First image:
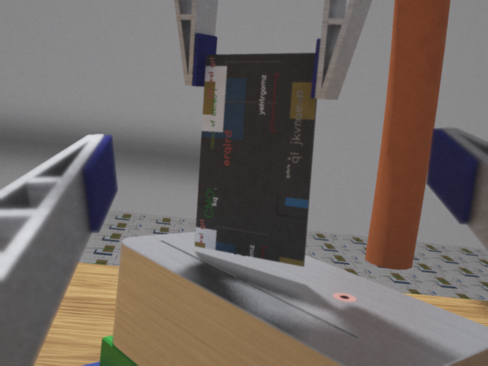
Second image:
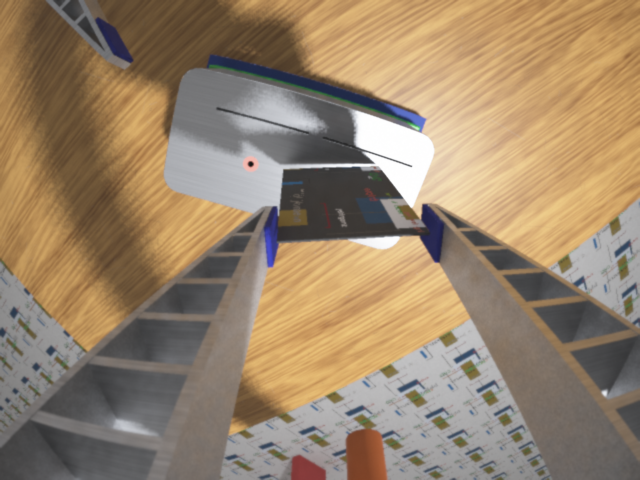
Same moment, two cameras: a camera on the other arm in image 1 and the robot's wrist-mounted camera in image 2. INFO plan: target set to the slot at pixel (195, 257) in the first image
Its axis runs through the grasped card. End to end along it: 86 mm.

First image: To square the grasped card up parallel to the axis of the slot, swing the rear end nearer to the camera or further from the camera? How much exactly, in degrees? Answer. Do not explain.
Nearer, 4 degrees
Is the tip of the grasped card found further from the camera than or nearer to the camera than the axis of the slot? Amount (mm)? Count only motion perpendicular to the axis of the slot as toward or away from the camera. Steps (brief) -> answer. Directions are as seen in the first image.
The first image: tip at (246,255), slot at (195,257)
The second image: tip at (331,167), slot at (368,151)
Let g be the gap along the axis, d the offset away from the first image's camera, and s the offset to the right in the first image
s ≈ 22.1 mm
In the first image it looks 2.8 mm out along the axis: 0.96 g + 0.28 d - 0.01 s = 2.8
In the second image it looks -1.7 mm out along the axis: 0.24 g + 0.97 d + 0.06 s = -1.7
Solving: g = 4.4 mm, d = -4.2 mm
So: Nearer, 4.2 mm
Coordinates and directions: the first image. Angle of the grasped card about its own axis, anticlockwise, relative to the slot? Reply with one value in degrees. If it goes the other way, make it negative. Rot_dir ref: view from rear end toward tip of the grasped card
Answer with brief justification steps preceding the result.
Across its tip, its midline runs from (197,246) to (300,266)
Matched to the slot, that would run from (209,244) to (289,268)
So it's rolled about 18° anticlockwise
So: +18
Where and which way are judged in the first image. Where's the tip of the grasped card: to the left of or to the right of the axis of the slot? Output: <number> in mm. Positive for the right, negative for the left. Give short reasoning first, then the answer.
Tip at (246,255), slot at (195,257)
Gap along the axis ≈ 4.4 mm
Pushed straight in, it lands at (245,265)
Its miss has a component of 50.8 px to the right
Scale that way ≈ 2.3 px/mm
Offset = 50.8 / 2.3 = 22.1 mm
So: +22.1
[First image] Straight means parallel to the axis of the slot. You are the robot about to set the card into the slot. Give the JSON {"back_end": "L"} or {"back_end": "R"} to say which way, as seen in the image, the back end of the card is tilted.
{"back_end": "L"}
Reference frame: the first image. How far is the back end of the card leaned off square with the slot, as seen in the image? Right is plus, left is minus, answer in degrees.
-3°
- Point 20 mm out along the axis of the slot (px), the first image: (200,212)
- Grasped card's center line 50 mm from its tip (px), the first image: (254,139)
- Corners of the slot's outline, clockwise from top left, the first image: (161,241), (163,240), (234,275), (231,276)
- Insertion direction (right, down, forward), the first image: [-0.12, 0.98, 0.15]
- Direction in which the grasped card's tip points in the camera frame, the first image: [-0.07, 0.99, 0.08]
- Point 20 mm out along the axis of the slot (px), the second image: (372,160)
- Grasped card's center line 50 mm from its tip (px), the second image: (342,199)
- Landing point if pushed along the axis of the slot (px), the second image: (331,165)
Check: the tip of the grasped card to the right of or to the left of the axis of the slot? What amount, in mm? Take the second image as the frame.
Left, 20.9 mm
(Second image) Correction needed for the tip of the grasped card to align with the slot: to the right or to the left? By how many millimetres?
Right, 20.9 mm
